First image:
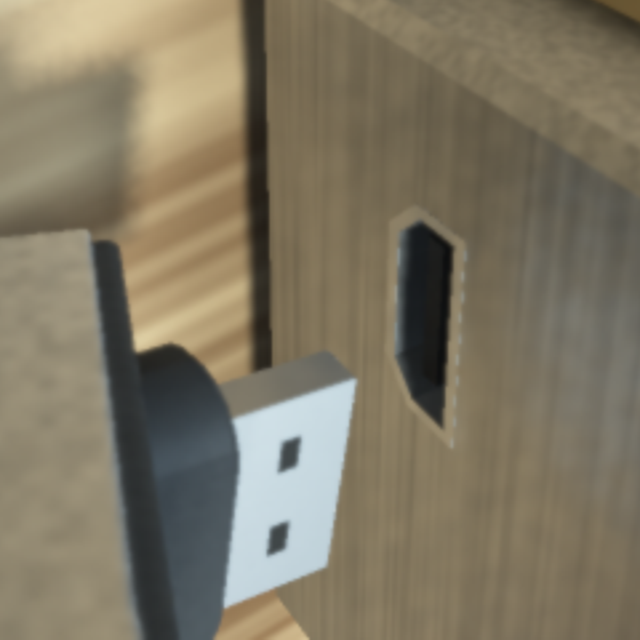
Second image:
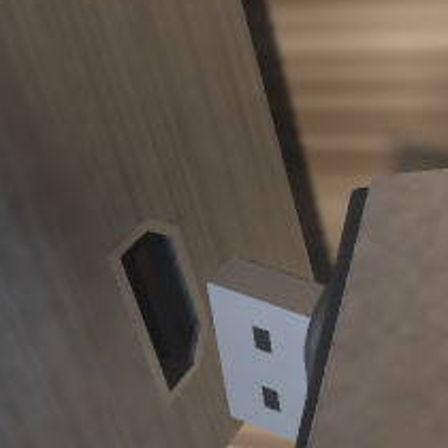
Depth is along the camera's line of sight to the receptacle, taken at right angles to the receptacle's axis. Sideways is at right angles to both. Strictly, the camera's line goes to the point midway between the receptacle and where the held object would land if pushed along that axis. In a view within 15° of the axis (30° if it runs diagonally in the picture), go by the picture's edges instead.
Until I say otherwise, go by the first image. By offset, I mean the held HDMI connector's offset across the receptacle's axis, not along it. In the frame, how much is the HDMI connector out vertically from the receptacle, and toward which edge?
5 mm, toward the bottom edge

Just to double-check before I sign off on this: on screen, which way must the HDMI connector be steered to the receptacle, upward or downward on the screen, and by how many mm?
Upward, 5 mm

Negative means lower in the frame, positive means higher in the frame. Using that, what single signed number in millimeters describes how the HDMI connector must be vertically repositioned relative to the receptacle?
+5 mm

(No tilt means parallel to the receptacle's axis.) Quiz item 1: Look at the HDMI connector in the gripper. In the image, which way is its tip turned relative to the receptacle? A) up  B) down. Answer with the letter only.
B

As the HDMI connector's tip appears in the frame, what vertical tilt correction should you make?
Tip tilted up

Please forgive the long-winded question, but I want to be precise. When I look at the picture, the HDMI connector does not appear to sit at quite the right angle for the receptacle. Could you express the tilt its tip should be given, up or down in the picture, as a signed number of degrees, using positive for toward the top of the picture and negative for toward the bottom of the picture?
+3.9°

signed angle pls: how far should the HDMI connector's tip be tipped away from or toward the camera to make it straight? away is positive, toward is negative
-7.2°

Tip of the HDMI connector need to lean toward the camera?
Yes
